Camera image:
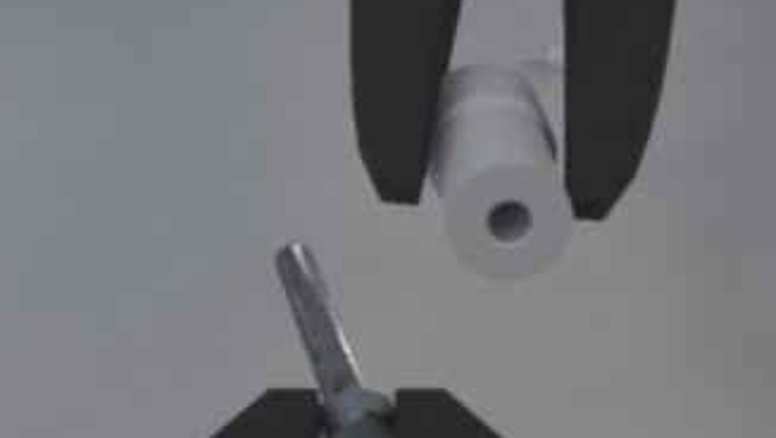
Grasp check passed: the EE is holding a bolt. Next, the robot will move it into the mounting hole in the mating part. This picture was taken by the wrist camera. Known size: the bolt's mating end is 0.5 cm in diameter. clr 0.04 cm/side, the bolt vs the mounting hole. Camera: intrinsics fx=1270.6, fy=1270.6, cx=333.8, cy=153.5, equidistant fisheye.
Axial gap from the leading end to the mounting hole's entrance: 3 mm
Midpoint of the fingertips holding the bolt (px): (356, 402)
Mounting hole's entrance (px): (510, 223)
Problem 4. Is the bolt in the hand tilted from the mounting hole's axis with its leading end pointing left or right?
Left
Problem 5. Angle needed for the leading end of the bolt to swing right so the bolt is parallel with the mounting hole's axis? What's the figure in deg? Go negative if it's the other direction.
13
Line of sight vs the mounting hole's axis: 24°
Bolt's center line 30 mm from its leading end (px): (348, 405)
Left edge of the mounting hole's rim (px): (487, 225)
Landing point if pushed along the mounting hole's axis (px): (294, 246)
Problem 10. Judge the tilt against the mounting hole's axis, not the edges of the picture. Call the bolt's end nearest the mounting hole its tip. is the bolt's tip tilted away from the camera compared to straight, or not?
no
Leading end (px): (293, 257)
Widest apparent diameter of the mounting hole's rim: 45 px
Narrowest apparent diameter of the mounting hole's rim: 41 px
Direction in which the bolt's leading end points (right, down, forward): [-0.23, -0.47, 0.85]
